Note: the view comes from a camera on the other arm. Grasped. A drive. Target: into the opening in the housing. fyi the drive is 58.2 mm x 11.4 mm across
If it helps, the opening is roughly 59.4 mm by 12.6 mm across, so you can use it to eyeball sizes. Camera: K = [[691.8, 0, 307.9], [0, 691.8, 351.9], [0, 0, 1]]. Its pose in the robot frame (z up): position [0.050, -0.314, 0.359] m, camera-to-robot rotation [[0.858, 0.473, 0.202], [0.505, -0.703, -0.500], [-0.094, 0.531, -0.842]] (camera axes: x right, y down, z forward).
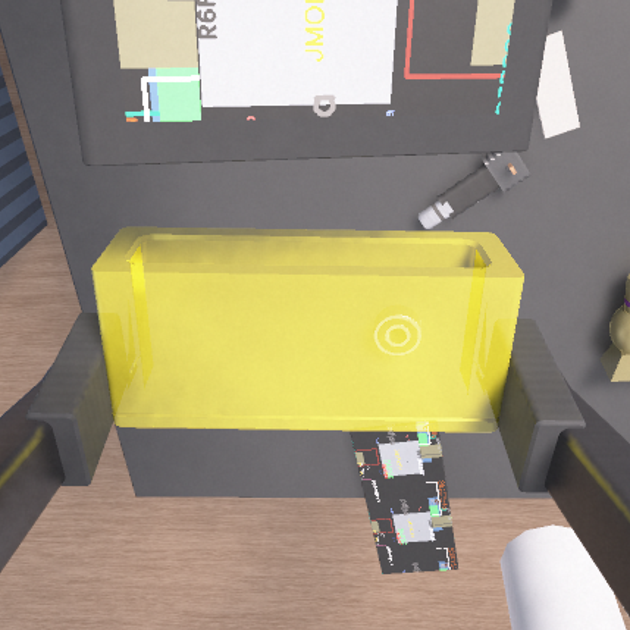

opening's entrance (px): (308, 250)
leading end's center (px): (311, 149)
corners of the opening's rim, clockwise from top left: (142, 235), (474, 240), (490, 266), (126, 260)
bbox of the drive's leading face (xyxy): [81, 134, 533, 167]
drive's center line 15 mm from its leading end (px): (313, 24)
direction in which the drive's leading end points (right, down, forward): [-0.01, 0.88, 0.48]
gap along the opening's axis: 20.9 mm
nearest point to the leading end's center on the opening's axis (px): (310, 123)
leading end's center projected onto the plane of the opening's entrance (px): (309, 293)
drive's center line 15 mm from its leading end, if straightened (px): (313, 24)
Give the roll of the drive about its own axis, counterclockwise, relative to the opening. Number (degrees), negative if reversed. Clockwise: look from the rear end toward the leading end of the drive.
12.0
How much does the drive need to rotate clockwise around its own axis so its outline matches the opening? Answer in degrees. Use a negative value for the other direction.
12.0
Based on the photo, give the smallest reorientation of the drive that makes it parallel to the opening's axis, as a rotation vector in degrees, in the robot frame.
[0, 0, 0]
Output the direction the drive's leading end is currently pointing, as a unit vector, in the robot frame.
[0.50, -0.86, 0.07]
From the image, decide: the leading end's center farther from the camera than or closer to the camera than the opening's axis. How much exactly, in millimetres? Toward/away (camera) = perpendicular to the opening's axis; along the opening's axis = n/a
closer, 18.3 mm
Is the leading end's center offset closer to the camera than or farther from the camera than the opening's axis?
closer
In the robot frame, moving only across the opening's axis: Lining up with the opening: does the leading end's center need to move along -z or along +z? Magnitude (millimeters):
-z, 18.1 mm
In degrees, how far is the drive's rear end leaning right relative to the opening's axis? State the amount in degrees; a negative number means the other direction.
0.0
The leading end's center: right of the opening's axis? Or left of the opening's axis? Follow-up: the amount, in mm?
right, 0.3 mm
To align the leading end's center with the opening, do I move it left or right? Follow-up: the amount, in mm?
left, 0.3 mm
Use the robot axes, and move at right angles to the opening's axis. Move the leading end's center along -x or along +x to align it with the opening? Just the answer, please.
-x
